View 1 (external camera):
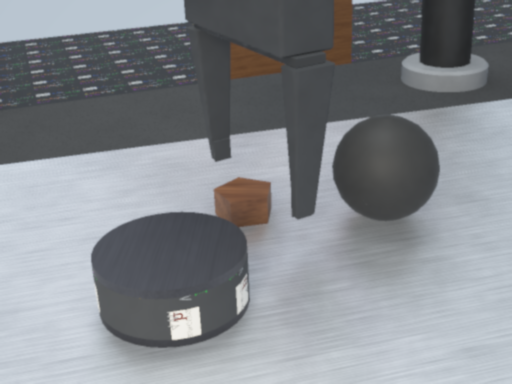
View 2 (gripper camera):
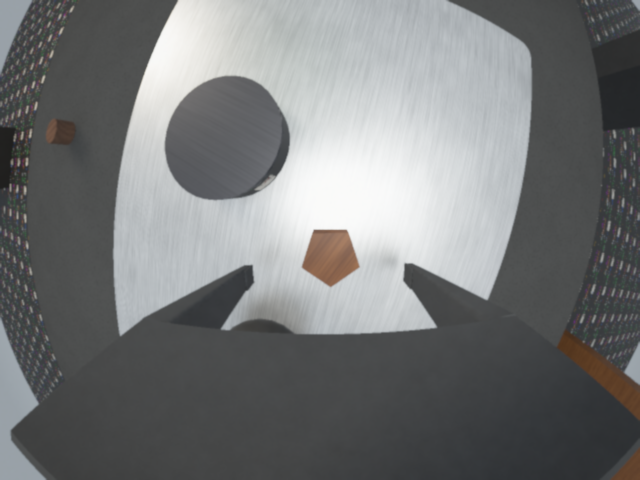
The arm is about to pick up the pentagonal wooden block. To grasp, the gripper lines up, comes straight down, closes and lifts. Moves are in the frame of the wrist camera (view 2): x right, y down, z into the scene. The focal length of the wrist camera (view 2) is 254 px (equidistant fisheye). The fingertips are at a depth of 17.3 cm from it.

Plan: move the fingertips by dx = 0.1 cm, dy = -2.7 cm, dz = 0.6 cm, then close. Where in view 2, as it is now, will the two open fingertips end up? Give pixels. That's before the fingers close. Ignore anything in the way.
(256, 235) and (402, 234)

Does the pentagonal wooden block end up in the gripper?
Yes
